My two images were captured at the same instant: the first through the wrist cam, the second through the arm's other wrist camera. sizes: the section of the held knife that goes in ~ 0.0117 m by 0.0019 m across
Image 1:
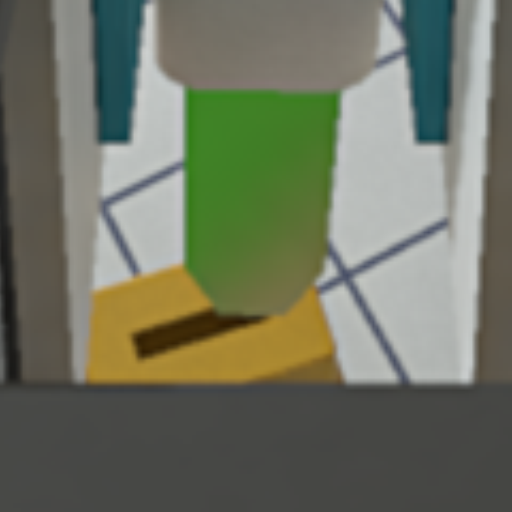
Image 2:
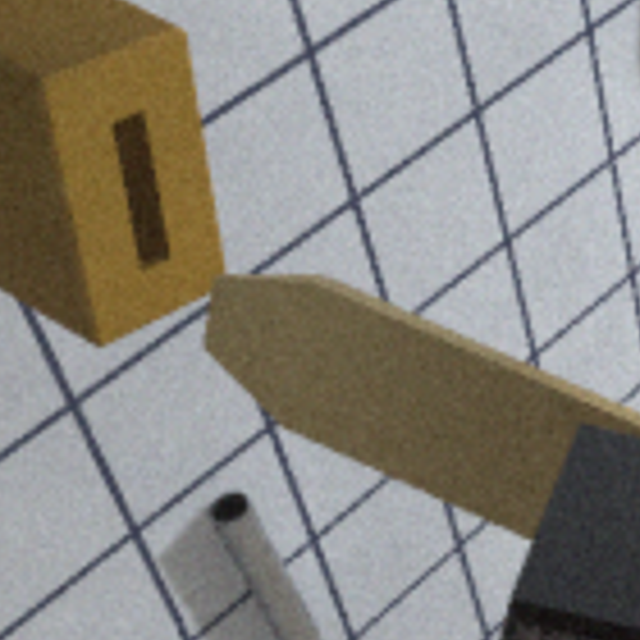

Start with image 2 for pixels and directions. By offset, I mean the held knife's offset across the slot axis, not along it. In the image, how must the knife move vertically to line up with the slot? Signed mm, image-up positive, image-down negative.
+5.1 mm

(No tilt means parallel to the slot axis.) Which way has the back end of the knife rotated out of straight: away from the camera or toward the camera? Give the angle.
Away from the camera, 13°

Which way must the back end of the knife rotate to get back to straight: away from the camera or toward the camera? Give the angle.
Toward the camera, 13°

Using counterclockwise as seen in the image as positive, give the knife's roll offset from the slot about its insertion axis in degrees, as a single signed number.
-18

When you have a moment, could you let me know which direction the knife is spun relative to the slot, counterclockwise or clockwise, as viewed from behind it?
Clockwise
